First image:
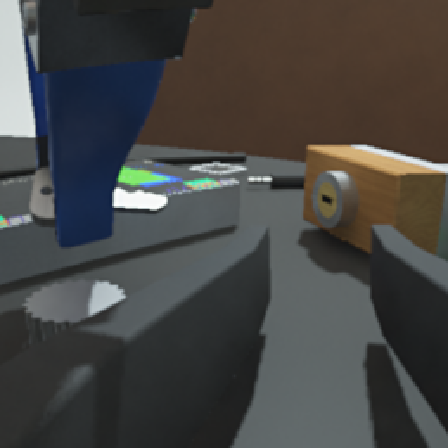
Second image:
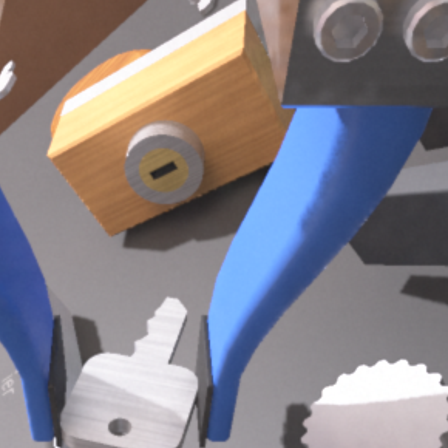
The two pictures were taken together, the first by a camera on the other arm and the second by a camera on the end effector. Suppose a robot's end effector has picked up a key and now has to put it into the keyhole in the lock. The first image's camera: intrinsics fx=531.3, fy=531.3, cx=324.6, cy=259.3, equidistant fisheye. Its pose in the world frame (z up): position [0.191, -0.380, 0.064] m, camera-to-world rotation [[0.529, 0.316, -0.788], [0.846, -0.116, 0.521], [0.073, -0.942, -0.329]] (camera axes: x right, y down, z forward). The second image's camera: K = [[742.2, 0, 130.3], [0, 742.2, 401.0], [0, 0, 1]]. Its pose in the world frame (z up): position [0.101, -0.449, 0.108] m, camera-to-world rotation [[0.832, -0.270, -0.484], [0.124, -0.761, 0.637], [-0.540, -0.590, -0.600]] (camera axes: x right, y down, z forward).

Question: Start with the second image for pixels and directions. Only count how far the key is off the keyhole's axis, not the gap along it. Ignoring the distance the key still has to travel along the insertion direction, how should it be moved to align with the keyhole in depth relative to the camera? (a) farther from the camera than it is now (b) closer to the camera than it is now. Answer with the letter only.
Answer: a
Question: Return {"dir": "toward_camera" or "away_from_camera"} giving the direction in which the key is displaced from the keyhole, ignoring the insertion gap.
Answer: {"dir": "toward_camera"}
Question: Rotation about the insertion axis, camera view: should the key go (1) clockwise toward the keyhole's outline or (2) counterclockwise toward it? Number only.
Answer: 2
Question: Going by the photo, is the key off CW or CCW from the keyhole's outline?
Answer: It's off 32° CW.
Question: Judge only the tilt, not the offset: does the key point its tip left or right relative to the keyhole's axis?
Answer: Right
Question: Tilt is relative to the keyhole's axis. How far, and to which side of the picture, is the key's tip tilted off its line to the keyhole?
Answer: 10° to the right
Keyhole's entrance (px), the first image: (327, 199)
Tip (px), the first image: (165, 203)
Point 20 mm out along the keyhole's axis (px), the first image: (279, 203)
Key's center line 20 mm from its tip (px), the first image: (98, 198)
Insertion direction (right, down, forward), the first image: [0.85, -0.12, 0.52]
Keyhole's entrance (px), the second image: (163, 170)
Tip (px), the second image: (172, 303)
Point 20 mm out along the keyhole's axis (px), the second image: (156, 215)
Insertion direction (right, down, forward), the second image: [0.12, -0.76, 0.64]
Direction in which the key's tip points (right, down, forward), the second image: [0.28, -0.71, 0.65]
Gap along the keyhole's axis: 66 mm
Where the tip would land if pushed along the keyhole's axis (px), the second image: (194, 129)
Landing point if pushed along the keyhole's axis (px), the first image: (348, 190)
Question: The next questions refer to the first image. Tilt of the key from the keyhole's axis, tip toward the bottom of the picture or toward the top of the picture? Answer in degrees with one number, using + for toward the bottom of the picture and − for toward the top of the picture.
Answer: 9
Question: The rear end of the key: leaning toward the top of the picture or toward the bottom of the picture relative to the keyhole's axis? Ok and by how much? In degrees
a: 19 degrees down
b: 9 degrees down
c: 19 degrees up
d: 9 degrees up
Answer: d
